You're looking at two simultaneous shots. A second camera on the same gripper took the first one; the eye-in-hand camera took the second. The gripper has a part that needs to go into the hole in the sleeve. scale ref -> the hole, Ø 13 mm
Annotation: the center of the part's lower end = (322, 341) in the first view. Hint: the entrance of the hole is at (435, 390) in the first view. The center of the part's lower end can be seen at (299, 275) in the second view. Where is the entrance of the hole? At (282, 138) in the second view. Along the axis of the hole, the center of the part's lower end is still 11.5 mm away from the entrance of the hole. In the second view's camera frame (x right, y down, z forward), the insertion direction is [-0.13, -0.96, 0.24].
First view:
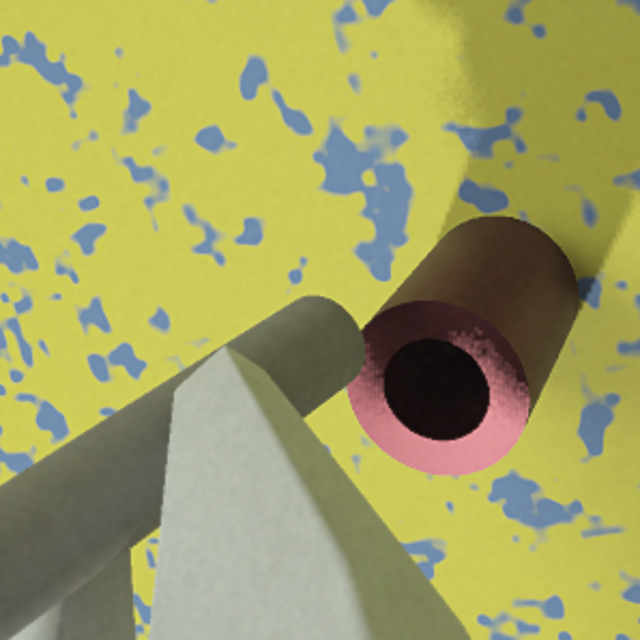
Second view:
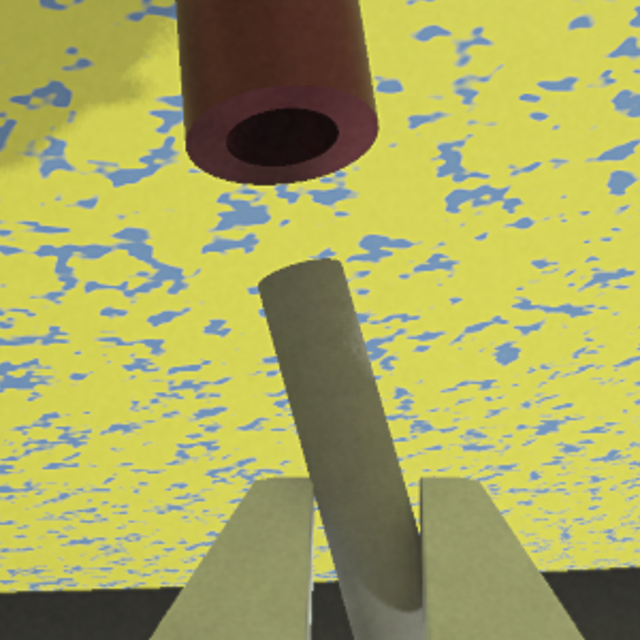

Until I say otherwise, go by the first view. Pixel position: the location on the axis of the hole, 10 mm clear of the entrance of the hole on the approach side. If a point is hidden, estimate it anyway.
(410, 428)
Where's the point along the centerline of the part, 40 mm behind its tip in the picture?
(70, 515)
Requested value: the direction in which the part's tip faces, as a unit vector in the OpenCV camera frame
[0.63, -0.45, 0.64]
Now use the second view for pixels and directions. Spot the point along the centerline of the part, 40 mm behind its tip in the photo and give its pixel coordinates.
(389, 596)
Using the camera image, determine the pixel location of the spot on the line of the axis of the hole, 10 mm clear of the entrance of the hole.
(291, 214)
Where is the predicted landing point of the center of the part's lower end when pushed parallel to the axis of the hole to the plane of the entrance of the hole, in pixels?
(290, 192)
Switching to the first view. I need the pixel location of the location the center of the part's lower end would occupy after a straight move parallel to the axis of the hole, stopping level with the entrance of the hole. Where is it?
(357, 304)
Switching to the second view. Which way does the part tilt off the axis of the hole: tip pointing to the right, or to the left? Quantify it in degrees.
Left, 8.4°
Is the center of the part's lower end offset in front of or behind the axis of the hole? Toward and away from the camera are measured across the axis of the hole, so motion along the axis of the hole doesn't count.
Behind
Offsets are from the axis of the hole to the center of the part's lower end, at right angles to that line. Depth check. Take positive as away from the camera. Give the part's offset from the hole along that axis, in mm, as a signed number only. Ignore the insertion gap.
+13
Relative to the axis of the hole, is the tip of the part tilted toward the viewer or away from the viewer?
Toward
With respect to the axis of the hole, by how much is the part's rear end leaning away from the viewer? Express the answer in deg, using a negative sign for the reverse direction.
7.2
